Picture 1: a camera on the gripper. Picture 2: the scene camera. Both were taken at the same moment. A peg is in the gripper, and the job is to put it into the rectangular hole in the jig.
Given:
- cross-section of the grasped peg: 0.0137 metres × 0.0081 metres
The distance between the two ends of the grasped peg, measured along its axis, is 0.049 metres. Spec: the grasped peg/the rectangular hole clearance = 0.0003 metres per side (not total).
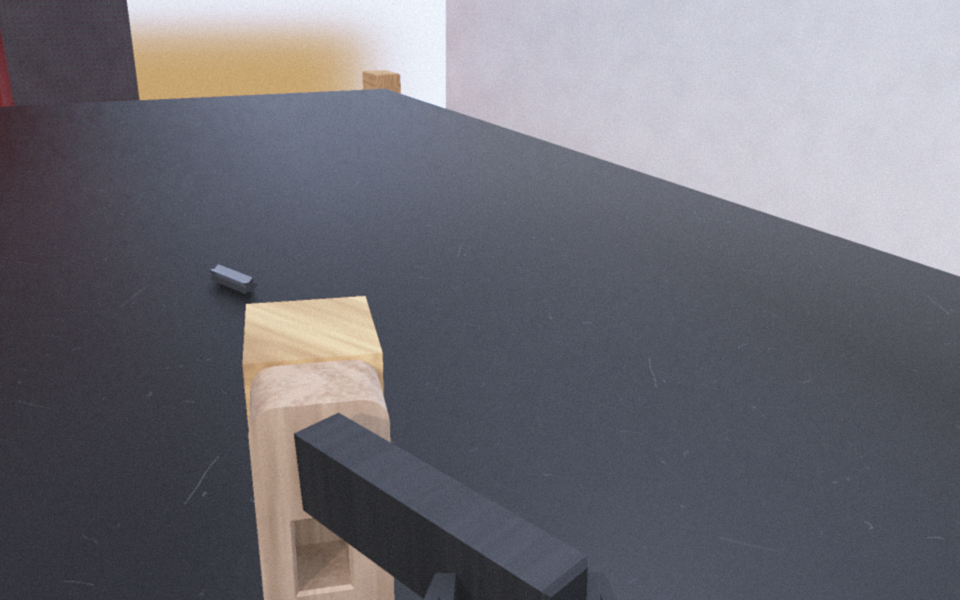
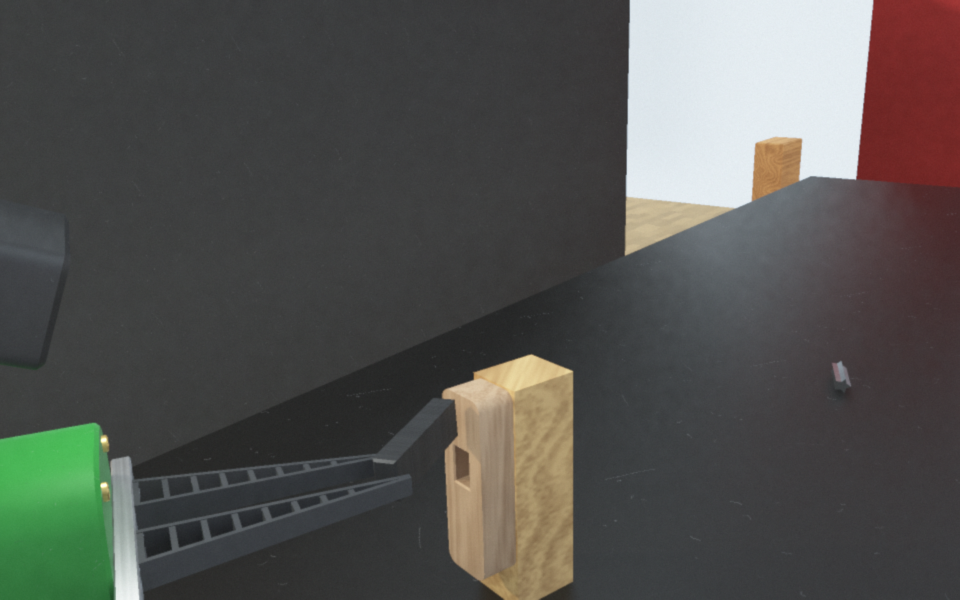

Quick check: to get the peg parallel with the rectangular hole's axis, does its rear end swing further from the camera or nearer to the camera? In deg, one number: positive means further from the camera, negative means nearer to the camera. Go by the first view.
-1
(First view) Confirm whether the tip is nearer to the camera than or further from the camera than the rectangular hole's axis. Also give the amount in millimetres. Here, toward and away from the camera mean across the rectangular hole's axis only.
Nearer, 22.1 mm
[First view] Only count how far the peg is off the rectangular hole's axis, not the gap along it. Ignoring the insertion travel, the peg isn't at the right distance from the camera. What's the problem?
It's too close to the camera.
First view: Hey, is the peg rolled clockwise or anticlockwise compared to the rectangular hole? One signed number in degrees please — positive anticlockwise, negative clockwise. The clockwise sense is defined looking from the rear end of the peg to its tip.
3
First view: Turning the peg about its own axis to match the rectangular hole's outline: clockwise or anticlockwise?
Clockwise
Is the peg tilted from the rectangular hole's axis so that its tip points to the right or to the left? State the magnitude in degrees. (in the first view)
Left, 32°
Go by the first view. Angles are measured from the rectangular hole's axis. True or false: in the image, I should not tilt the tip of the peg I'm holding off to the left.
True
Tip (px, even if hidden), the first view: [317, 459]
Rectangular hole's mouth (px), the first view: [323, 555]
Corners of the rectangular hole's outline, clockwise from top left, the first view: [293, 523], [347, 517], [350, 586], [299, 593]
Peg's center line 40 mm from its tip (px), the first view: [510, 585]
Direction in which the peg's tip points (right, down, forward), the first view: [-0.71, -0.26, 0.65]
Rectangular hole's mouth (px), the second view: [461, 467]
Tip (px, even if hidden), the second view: [446, 415]
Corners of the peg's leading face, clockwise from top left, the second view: [436, 399], [453, 400], [456, 432], [439, 430]
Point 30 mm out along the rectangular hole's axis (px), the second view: [391, 494]
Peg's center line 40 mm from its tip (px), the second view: [398, 467]
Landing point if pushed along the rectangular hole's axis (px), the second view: [459, 411]
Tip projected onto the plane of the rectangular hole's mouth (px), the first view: [315, 441]
